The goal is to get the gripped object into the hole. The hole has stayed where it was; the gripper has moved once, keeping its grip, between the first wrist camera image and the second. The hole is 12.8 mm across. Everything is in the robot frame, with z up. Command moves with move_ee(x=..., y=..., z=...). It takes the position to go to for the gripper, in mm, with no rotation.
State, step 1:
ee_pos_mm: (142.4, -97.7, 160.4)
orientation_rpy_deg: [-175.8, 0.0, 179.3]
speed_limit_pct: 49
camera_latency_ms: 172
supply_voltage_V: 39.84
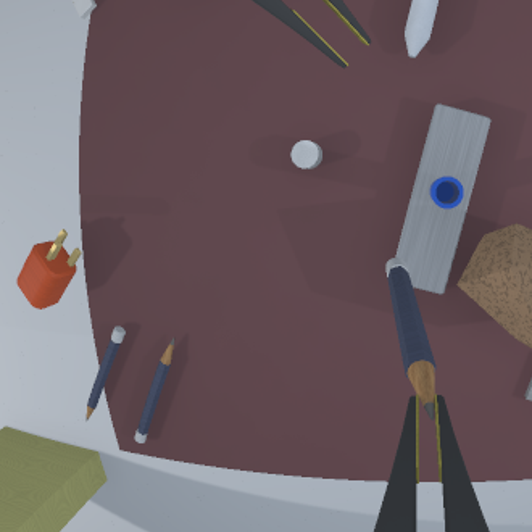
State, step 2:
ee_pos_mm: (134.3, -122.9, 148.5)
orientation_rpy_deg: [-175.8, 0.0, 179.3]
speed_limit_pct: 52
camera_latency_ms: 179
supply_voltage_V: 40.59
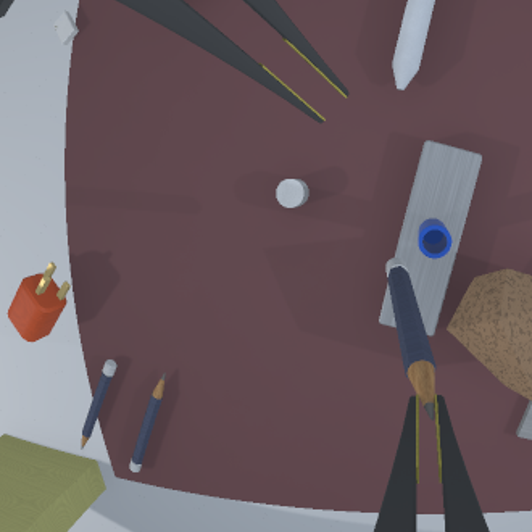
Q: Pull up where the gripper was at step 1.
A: (142.4, -97.7, 160.4)
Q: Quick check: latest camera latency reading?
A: 179 ms
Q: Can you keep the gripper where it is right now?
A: move_ee(x=134.3, y=-122.9, z=148.5)
